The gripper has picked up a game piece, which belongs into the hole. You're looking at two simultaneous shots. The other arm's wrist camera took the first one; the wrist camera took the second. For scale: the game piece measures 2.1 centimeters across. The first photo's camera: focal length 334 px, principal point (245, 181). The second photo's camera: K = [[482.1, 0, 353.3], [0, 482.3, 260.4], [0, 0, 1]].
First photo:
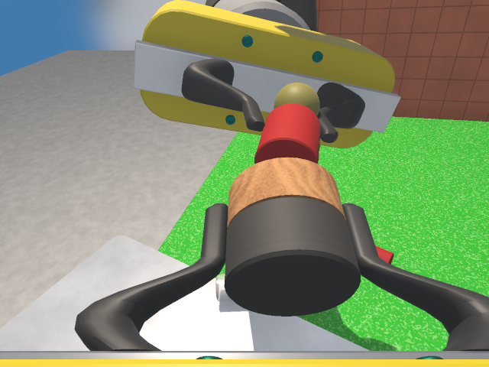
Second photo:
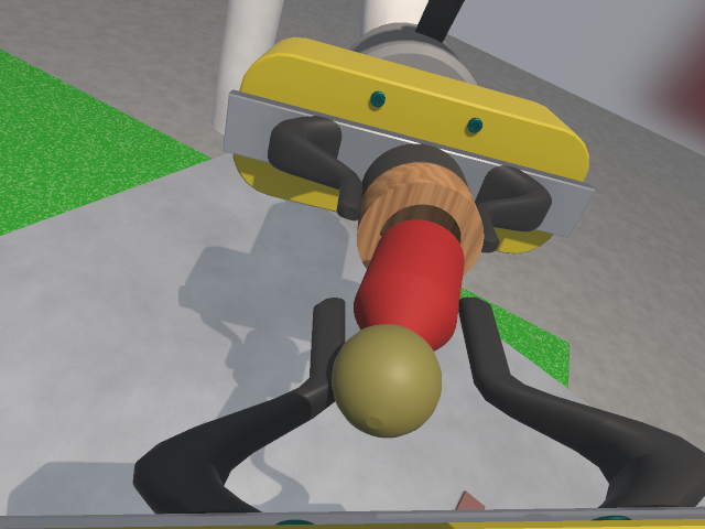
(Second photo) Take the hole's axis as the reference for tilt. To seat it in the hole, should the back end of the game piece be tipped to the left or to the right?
right

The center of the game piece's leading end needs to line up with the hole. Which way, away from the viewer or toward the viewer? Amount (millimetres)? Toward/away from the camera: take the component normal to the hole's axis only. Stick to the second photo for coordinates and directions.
3 mm away
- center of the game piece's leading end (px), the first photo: (285, 165)
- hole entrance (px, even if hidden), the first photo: (282, 197)
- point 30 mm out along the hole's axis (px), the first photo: (276, 137)
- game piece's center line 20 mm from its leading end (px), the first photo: (291, 132)
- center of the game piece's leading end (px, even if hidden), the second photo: (419, 258)
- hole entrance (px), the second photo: (419, 241)
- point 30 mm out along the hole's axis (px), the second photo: (430, 312)
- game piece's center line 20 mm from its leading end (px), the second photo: (405, 308)
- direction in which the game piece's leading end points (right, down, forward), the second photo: [0.25, -0.53, 0.81]
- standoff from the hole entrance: 12 mm
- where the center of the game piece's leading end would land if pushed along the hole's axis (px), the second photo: (416, 232)
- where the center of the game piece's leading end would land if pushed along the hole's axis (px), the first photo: (288, 193)
